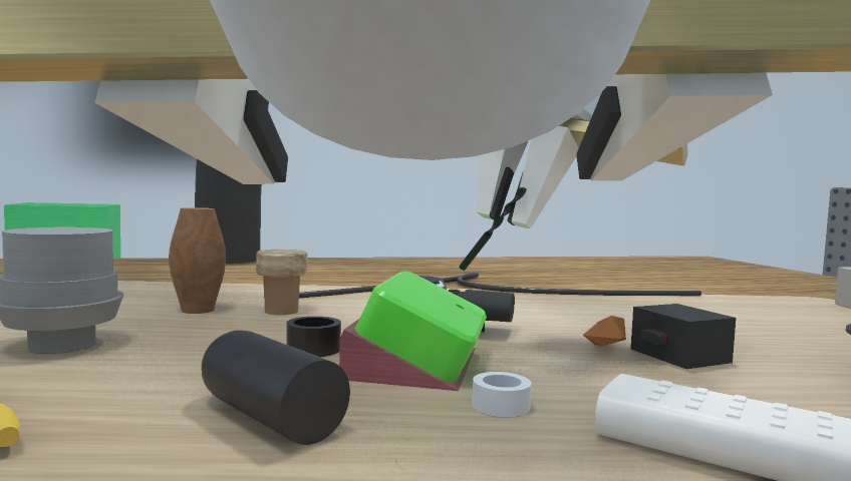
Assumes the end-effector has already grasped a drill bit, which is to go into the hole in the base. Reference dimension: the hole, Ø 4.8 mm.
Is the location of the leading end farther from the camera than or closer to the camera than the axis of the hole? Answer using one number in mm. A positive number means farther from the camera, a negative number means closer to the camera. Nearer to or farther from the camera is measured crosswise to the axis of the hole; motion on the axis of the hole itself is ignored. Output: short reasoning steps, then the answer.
Leading end at (461, 268), hole at (459, 306)
Gap along the axis ≈ 17.5 mm
Pushed straight in, it lands at (446, 299)
Its miss has a component of 0.6 px farther from the camera
Scale that way ≈ 0.46 px/mm
Offset = 0.6 / 0.46 = 1.3 mm
Answer: 1.3

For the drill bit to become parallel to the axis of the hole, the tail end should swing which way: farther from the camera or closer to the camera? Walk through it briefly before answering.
If it were straight, the drill bit would be seen about 80° from end-on
It's seen about 57° from end-on
Its tail end leans 80 - 57 = 23° closer to the camera, so its leading end points farther from the camera
Answer: Farther

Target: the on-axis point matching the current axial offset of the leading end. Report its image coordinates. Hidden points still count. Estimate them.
(475, 275)

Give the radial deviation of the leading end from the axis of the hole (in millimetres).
7.7
